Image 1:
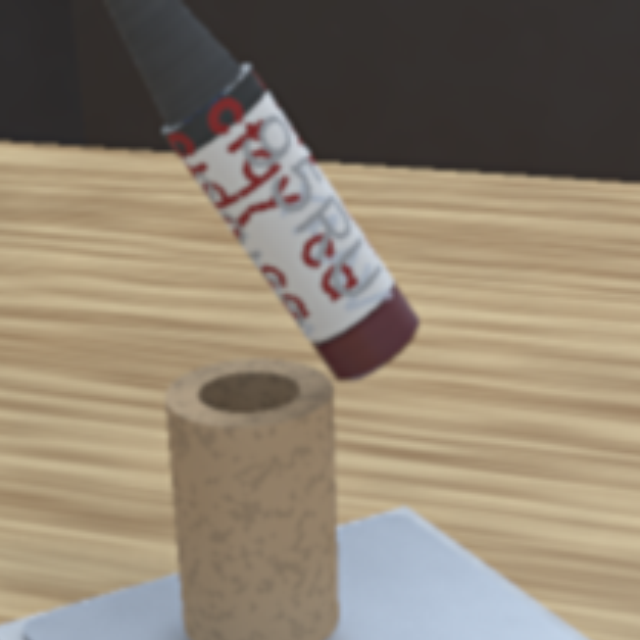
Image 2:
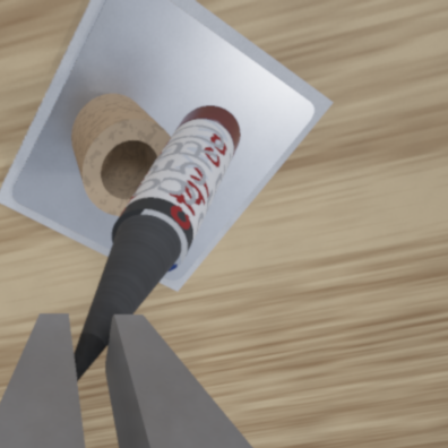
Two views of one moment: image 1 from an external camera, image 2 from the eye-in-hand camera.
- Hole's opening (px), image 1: x=249, y=391
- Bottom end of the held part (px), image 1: x=379, y=352
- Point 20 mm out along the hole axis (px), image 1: x=243, y=289
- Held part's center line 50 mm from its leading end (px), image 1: x=222, y=123
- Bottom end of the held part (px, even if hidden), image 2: x=208, y=135
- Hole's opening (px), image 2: x=129, y=170
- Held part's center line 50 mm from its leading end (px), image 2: x=154, y=231
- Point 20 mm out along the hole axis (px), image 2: x=141, y=190
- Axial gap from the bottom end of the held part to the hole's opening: 7 mm
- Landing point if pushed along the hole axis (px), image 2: x=201, y=130
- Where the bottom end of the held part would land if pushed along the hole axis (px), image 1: x=380, y=389
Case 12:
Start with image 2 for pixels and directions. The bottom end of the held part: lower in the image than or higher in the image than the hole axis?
Higher
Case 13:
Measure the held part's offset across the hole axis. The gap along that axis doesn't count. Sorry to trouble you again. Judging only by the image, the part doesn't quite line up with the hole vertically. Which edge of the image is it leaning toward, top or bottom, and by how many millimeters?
Top, 13 mm
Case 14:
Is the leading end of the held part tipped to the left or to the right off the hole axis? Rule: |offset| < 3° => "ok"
Right
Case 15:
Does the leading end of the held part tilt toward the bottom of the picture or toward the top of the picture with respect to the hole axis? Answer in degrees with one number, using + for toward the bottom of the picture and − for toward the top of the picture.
-15
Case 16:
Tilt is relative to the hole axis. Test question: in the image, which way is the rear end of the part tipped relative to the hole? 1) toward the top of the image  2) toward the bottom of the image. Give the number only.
2
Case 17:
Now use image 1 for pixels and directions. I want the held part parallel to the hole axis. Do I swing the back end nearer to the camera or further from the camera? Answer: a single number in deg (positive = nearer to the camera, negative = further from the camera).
4
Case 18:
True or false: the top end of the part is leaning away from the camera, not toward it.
True
